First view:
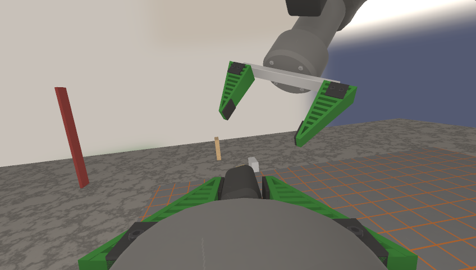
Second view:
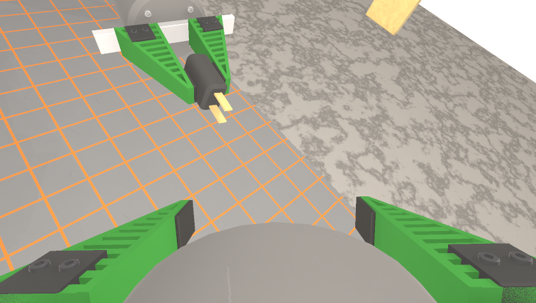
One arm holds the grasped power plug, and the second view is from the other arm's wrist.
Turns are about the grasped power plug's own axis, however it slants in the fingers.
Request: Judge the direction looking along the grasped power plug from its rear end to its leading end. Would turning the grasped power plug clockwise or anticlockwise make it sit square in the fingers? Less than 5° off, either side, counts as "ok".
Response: clockwise
